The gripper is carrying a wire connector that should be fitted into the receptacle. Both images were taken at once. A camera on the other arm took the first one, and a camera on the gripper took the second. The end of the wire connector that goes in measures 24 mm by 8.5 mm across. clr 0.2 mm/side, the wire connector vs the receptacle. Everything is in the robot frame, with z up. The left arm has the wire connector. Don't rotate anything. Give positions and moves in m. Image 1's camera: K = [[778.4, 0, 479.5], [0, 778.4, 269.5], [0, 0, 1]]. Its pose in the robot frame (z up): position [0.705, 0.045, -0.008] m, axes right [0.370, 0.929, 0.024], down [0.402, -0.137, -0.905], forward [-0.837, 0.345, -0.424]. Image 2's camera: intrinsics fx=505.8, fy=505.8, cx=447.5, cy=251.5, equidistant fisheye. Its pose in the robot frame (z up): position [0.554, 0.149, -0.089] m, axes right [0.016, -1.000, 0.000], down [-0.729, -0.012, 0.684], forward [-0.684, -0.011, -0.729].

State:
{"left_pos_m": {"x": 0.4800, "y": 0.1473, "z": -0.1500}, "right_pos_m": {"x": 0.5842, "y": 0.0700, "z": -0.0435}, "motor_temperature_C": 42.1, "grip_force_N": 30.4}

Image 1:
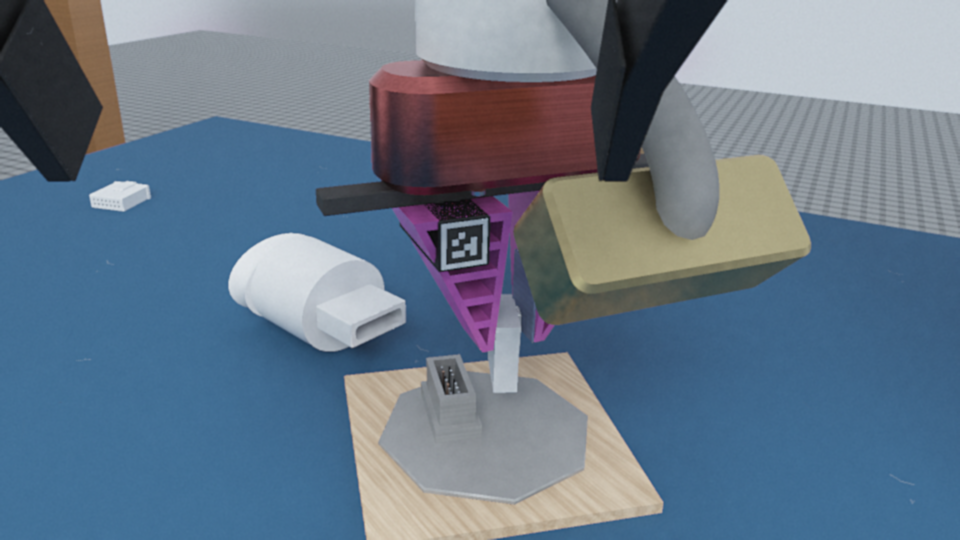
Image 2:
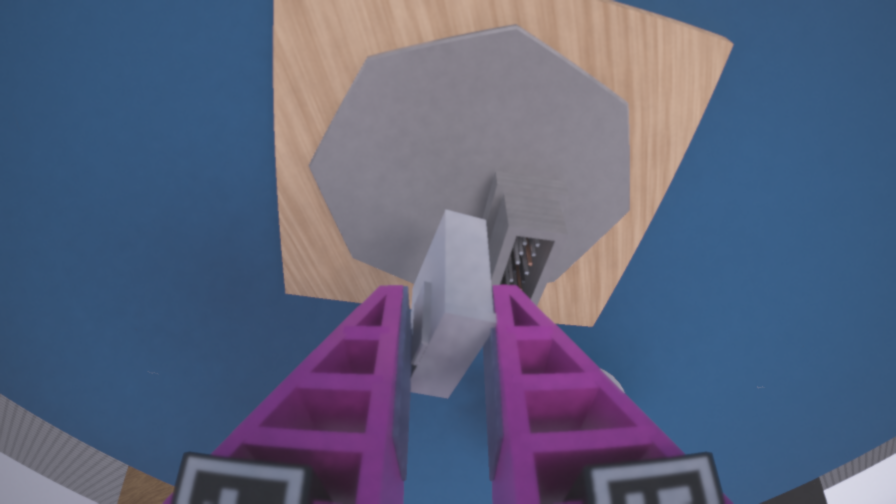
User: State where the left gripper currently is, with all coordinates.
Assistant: {"x": 0.4800, "y": 0.1473, "z": -0.1500}
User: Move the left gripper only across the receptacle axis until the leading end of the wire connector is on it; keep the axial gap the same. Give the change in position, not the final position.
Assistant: {"x": -0.0086, "y": -0.0174, "z": 0.0000}
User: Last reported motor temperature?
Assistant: 42.1 C
